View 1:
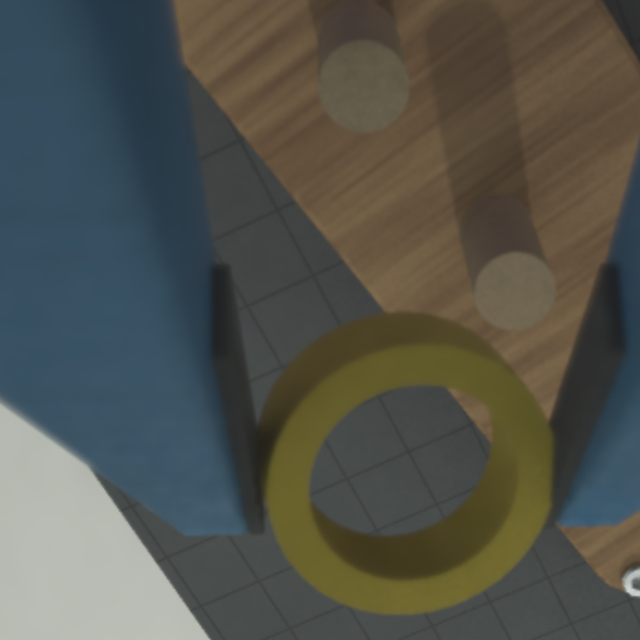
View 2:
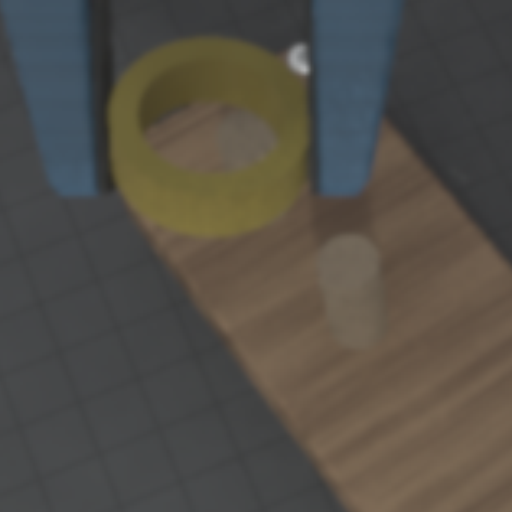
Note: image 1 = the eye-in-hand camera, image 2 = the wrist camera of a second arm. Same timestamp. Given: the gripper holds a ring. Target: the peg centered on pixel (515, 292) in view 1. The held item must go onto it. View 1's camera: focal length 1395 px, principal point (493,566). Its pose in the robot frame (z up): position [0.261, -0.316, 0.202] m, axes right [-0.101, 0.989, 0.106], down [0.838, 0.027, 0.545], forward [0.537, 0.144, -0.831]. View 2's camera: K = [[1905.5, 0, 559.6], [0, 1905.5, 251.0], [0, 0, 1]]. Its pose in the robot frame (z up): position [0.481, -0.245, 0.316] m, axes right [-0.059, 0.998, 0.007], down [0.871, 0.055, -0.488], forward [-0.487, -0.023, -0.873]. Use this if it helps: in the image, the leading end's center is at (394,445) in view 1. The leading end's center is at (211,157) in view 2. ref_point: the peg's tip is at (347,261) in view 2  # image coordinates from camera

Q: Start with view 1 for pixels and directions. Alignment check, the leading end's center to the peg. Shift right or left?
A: Right
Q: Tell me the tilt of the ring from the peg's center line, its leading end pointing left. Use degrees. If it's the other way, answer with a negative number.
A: +10
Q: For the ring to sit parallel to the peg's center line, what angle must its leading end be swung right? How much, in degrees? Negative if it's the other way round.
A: +10
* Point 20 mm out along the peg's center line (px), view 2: (336,201)
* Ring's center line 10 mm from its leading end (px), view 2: (212,116)
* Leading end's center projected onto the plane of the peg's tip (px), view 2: (244,273)
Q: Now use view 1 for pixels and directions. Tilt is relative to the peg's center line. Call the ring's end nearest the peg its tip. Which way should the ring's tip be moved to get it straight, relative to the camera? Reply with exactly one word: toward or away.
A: toward
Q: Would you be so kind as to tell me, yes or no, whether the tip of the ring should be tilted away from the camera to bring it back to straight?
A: No
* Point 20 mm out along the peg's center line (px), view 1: (535,357)
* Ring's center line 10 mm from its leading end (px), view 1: (414,483)
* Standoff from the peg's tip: 36.8 mm
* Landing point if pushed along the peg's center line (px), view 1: (381,309)
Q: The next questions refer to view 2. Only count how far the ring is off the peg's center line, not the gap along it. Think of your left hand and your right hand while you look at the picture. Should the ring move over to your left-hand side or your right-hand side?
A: It should move over to the right-hand side.
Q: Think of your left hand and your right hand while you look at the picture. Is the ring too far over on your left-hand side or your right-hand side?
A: It's too far over on the left-hand side.
